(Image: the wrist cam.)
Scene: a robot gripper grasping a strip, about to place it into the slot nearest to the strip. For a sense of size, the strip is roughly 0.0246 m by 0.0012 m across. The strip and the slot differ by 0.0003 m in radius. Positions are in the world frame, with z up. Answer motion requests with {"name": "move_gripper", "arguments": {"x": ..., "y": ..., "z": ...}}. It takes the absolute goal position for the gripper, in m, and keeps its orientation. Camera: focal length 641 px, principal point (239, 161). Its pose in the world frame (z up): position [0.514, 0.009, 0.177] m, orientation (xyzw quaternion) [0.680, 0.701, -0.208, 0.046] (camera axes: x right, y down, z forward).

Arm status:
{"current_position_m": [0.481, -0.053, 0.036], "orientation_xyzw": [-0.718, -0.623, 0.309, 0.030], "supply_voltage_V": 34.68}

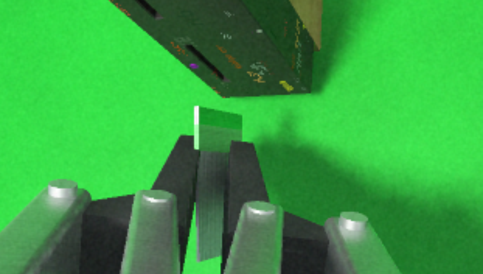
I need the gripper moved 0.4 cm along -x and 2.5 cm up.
{"name": "move_gripper", "arguments": {"x": 0.477, "y": -0.053, "z": 0.061}}
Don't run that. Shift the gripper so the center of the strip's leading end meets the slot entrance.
{"name": "move_gripper", "arguments": {"x": 0.467, "y": -0.059, "z": 0.032}}
